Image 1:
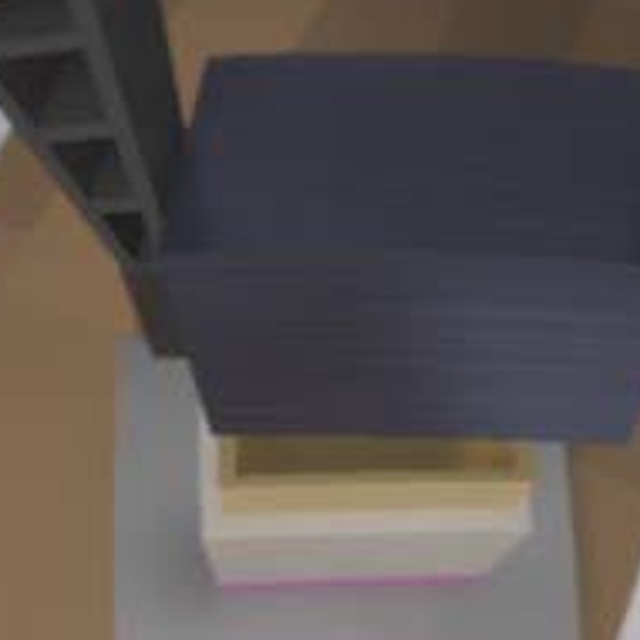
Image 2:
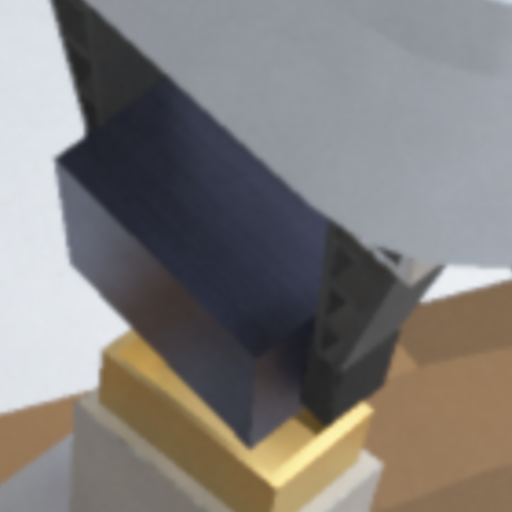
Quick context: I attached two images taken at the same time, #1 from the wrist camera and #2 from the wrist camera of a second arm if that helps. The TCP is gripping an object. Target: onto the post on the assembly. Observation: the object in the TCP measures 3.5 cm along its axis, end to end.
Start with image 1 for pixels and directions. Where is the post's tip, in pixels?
(375,393)
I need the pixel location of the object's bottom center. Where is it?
(421,334)
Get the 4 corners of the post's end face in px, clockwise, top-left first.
(217,312), (520,311), (537,481), (217,488)
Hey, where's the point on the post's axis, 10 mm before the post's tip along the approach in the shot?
(382,368)
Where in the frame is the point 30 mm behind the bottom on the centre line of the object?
(429,172)
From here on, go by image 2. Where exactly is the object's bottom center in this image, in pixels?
(223,304)
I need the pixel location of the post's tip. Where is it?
(234,379)
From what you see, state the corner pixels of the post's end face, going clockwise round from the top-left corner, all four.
(100,349), (197,282), (372,410), (277,488)
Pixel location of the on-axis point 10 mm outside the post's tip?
(240,345)
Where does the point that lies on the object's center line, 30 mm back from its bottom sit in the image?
(226,214)
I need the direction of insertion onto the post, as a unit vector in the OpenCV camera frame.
[-0.02, 0.63, 0.78]
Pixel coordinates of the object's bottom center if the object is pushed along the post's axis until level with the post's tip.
(214,370)
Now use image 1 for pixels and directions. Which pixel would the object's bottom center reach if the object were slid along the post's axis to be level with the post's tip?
(404,385)
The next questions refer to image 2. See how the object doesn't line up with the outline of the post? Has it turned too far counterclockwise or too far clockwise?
clockwise
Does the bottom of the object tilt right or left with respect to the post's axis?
right
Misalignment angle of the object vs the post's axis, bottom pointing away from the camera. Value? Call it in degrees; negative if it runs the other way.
14
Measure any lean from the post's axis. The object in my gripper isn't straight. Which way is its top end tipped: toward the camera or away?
Toward the camera.
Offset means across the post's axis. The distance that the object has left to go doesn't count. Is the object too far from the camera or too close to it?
Too far from the camera, by 1.6 mm.
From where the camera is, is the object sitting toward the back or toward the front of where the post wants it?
back
